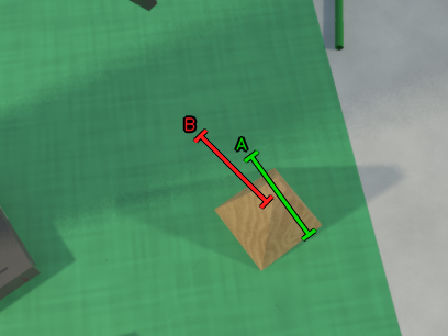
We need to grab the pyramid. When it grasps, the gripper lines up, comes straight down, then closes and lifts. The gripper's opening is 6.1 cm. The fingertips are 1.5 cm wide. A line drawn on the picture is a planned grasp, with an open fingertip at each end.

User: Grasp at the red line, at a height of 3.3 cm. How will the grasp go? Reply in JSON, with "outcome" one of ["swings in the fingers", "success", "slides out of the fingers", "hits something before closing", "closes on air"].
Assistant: {"outcome": "hits something before closing"}
